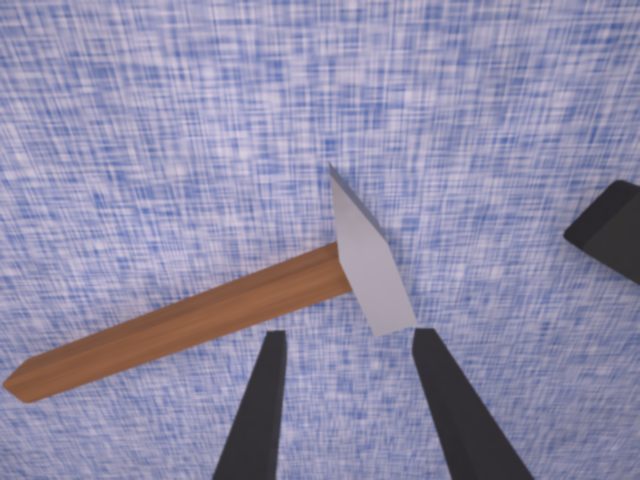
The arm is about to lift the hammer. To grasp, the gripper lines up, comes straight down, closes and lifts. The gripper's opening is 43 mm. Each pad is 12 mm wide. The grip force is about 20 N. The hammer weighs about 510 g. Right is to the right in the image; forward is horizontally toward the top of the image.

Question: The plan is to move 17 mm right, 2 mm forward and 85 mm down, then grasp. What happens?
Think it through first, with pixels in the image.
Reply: Open fingertips: [328, 228] and [403, 227]
Their height above the table: 5 mm
Way in: clear.
The fingers overlap it by 22 mm from their tips.
Width at the pads: 28 mm
Once gripped, the pads press on it about 10° from head-on.
Weight: about 510 g
Center of mass: [339, 274], 29 mm horizontally from the middle of where it's gripped
The pads can hold that.
Answer: It's held firmly, and lifts cleanly.

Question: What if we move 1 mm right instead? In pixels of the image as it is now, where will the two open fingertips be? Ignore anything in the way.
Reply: [291, 341] and [417, 339]

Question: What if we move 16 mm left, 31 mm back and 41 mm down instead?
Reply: [264, 326] and [351, 325]
